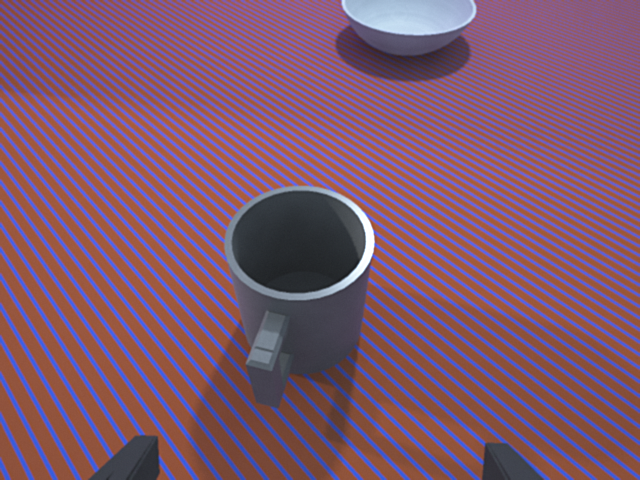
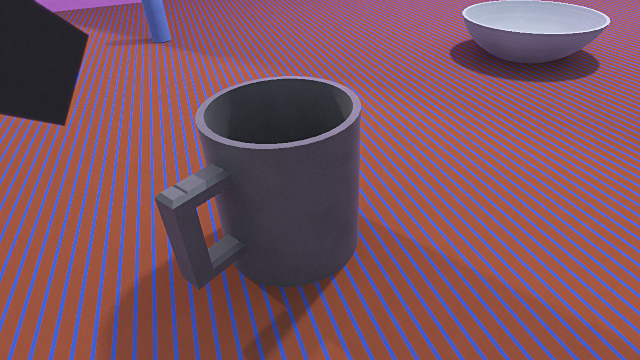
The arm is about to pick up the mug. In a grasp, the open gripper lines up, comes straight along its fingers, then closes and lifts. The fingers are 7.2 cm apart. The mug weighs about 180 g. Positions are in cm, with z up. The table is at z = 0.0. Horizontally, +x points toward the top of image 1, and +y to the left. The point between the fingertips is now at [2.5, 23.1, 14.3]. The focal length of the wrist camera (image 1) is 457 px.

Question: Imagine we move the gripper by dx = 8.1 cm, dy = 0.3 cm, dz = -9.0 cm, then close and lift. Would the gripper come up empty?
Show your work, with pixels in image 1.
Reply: Open fingertips: [240, 329] and [387, 332]
Their height above the table: 5.2 cm
Way in: clear.
The fingers overlap it by 2.7 cm from their tips.
Width at the pads: 1.1 cm
Once gripped, the pads press on it head-on.
Weight: about 180 g
Center of mass: [298, 297]
The pads can hold that.
Answer: No.

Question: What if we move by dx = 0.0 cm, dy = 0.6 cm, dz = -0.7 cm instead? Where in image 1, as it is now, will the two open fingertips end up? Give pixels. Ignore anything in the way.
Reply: [141, 462] and [449, 469]

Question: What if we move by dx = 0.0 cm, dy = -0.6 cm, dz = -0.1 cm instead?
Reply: [185, 455] and [507, 462]

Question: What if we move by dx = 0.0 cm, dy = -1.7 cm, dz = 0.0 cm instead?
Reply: [236, 454] and [561, 461]

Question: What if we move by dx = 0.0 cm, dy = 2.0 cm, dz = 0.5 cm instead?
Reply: [60, 448] and [396, 455]
